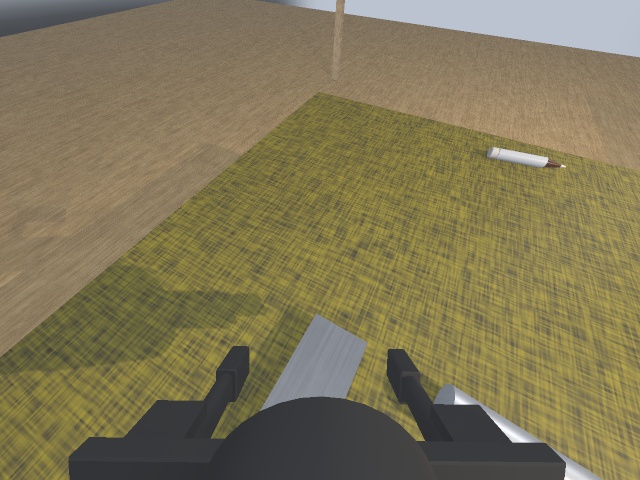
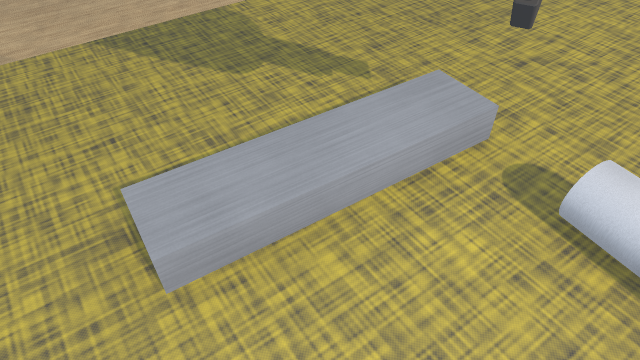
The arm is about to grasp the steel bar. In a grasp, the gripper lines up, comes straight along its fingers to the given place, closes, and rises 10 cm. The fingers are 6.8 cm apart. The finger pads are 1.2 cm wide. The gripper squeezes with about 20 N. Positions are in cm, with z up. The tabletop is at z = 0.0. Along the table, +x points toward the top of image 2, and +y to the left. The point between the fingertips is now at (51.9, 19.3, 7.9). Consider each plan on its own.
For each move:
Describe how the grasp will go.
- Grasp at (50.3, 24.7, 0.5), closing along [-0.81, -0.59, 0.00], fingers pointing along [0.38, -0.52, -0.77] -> A finger hits the steel bar on the way in.
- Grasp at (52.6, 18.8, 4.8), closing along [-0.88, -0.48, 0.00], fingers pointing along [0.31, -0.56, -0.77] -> The fingers miss it, and close on air.
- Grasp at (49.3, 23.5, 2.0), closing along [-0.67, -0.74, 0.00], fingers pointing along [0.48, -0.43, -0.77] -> It slips out of the fingers as they lift.
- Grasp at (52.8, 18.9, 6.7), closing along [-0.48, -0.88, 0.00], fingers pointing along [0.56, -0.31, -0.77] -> The fingers miss it, and close on air.
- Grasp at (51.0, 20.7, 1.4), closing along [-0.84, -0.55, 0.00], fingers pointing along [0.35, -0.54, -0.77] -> It swings in the fingers, since they grip too far from its center of mass.
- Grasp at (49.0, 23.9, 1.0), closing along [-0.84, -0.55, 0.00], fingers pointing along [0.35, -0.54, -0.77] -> It's held firmly, and lifts cleanly.
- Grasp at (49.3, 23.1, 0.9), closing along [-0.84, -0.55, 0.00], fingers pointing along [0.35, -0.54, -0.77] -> It's held firmly, and lifts cleanly.
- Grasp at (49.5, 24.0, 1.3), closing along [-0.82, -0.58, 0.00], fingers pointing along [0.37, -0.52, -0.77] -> It's held firmly, and lifts cleanly.
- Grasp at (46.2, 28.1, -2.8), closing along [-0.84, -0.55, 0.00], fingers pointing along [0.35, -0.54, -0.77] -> A finger hits the table on the way in.
